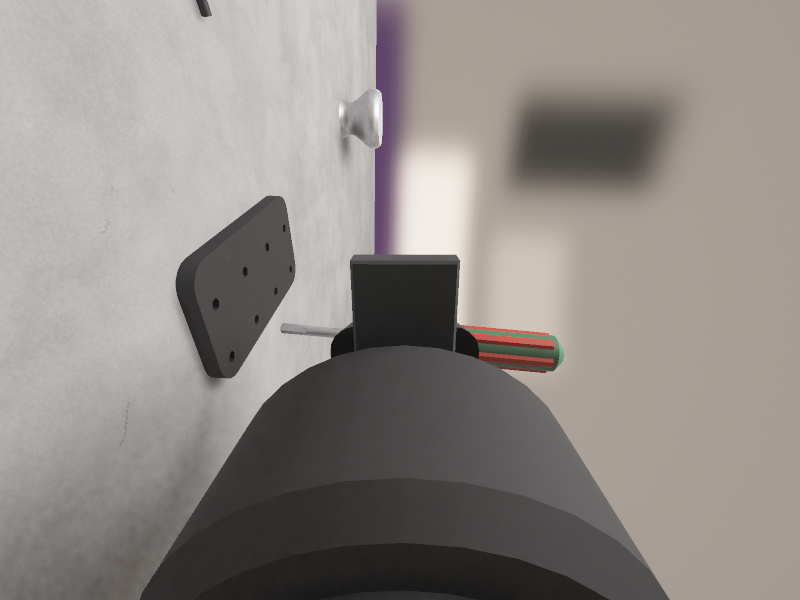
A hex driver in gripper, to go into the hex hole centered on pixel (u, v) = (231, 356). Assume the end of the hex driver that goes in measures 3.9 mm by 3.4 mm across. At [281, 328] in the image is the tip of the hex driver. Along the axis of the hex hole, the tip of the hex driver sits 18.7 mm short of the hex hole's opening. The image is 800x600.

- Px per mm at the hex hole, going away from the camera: 1.3
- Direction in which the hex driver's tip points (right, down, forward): [-1.00, -0.09, 0.02]
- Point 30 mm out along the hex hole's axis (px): [308, 360]
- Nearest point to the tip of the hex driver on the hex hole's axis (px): [279, 358]
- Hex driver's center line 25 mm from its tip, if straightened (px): [346, 330]
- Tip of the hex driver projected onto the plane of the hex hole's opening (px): [234, 325]

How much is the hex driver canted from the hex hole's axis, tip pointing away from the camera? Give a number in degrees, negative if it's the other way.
-0.8

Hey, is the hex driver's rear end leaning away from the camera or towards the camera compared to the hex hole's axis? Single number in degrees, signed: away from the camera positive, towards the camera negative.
0.8

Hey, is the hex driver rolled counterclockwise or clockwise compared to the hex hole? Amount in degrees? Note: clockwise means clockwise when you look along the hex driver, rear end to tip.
Unclear from this view: somewhere between 24.0 deg clockwise and 23.0 deg counterclockwise. I'd look again from closer, or from another side.

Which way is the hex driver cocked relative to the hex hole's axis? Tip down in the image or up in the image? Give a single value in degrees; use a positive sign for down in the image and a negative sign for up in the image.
-2.7

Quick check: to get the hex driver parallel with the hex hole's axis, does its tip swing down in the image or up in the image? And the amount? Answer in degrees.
2.7 deg down
